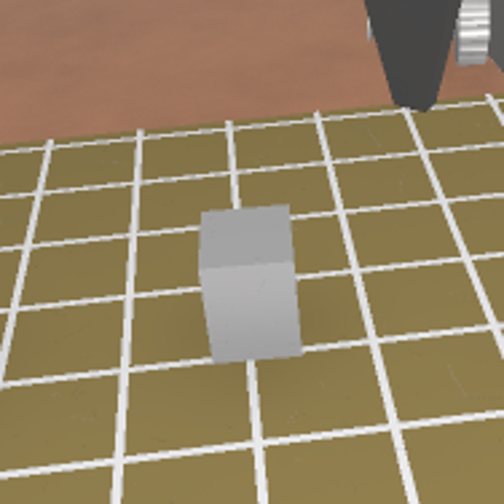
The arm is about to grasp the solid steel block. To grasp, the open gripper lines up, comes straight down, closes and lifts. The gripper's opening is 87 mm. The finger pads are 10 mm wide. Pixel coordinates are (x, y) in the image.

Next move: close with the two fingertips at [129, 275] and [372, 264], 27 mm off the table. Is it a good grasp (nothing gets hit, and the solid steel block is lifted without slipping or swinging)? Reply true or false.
true
